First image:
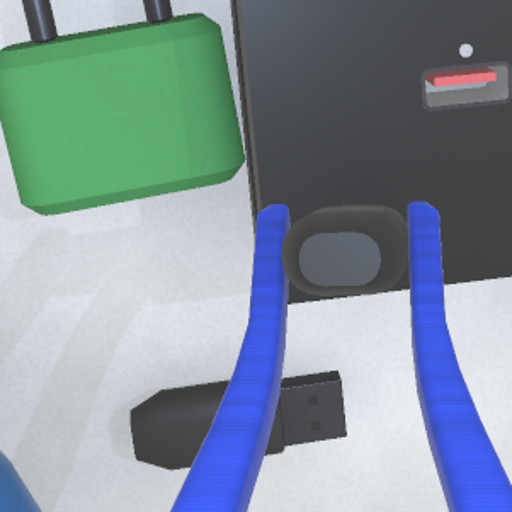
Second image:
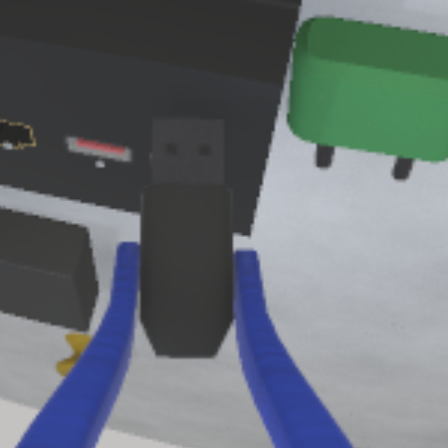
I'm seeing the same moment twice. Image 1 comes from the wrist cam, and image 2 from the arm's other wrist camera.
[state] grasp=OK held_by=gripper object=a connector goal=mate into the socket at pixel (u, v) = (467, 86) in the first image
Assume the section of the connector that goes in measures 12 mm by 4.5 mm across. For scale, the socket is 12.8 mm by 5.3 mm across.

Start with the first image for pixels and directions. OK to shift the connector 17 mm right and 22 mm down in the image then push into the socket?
No. That move goes the wrong way. Swing the connector's tail end 13° right and 13° down in the image, pivoting on its tip. Twist it 3° counterclockwise, as seen from its tail end. Move the connector 17 mm right and 22 mm up in the image. Then guide it straight in.
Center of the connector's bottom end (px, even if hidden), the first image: [361, 233]
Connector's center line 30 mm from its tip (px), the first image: [346, 251]
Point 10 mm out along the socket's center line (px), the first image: [485, 97]
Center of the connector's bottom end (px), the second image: [187, 121]
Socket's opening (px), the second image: [98, 149]
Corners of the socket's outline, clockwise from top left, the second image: [66, 136], [129, 148], [130, 162], [69, 150]
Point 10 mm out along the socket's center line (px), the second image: [84, 193]
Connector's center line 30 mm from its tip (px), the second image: [186, 299]
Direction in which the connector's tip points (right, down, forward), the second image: [0.00, -0.97, 0.25]
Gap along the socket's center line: 3 mm
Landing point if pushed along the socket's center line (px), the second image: [191, 107]
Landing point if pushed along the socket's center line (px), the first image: [358, 228]
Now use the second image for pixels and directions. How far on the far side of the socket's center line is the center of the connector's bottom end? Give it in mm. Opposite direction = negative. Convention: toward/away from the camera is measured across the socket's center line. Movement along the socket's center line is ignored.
-23
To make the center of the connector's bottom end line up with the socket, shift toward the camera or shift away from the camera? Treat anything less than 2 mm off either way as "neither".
Away
